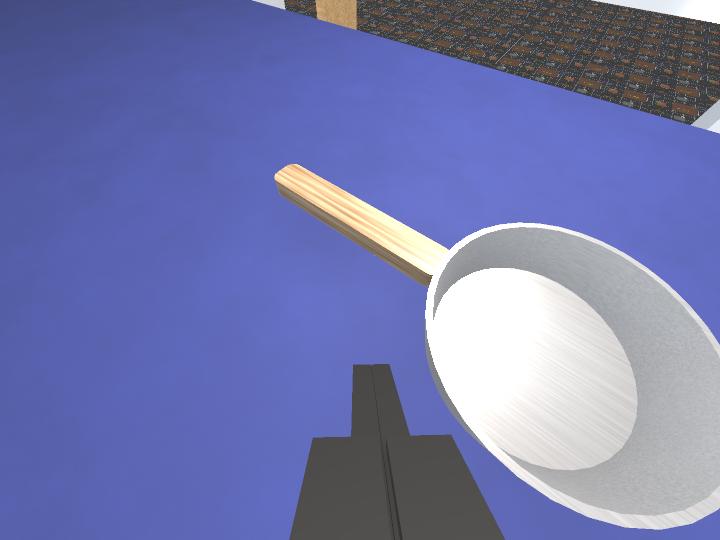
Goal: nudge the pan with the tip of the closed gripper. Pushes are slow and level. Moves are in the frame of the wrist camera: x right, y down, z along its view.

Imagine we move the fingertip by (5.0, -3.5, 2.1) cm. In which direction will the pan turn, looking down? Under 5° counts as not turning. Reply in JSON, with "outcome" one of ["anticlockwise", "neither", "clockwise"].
{"outcome": "clockwise"}

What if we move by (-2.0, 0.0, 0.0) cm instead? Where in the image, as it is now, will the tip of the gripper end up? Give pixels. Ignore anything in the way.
(332, 375)
